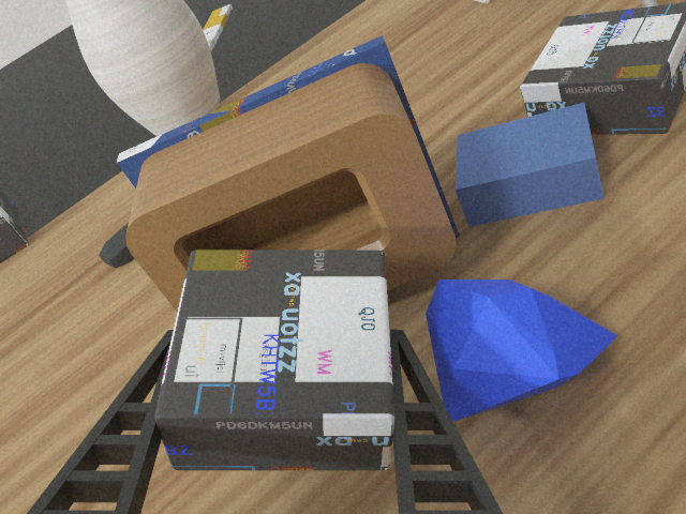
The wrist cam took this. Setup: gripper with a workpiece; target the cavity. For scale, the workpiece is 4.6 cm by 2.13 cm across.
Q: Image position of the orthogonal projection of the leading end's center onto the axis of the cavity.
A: x=286, y=274
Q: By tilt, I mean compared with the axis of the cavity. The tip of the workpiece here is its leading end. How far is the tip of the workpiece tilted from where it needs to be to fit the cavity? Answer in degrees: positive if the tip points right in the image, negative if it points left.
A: +7°
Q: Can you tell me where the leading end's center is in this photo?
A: x=289, y=279
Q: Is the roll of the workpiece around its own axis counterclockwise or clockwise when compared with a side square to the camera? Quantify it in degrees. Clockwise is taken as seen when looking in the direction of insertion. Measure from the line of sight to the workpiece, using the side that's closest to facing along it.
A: 6° counterclockwise
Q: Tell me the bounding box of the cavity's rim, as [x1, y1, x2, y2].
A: [177, 171, 386, 308]
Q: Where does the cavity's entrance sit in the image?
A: x=283, y=244
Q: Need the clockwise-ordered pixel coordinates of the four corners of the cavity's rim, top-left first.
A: x=177, y=245, x=352, y=171, x=386, y=242, x=222, y=308
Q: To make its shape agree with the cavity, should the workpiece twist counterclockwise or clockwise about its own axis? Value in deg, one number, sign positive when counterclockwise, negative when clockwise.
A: 22
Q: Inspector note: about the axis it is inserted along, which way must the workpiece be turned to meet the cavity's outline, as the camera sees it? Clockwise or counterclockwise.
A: counterclockwise
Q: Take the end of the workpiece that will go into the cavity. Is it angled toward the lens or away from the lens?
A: Toward the lens
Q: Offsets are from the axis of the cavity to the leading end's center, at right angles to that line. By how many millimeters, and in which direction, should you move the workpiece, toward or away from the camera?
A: 1.7 mm toward the camera
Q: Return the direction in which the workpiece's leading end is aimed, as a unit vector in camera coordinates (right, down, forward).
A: [0.00, -0.71, 0.71]
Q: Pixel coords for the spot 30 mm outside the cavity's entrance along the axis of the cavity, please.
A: x=290, y=321
